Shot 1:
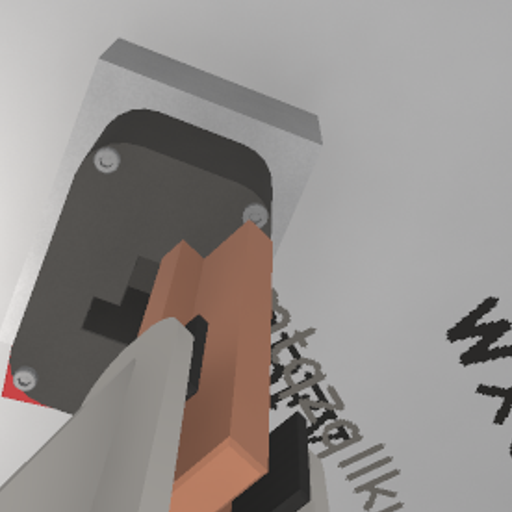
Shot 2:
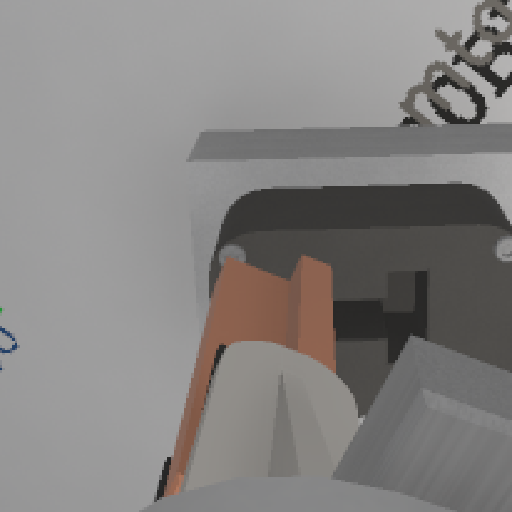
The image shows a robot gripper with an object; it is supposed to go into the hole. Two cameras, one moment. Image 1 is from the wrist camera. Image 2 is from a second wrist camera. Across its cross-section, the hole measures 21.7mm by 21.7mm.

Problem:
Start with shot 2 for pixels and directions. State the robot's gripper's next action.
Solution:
Twist the object 25 degrees anticlockwise, as seen from its tail end. Move the object 22 mm to the right and 12 mm further from the camera. Then guide it straight in.
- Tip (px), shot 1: (227, 258)
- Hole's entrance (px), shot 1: (142, 305)
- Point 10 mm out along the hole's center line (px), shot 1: (135, 327)
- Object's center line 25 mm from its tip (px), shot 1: (219, 316)
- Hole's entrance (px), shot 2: (376, 320)
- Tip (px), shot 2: (266, 288)
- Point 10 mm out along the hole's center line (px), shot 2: (379, 341)
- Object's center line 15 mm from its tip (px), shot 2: (262, 321)
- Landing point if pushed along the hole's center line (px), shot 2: (268, 268)
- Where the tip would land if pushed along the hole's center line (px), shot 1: (230, 239)

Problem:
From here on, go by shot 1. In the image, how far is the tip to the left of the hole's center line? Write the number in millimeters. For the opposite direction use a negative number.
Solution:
-16
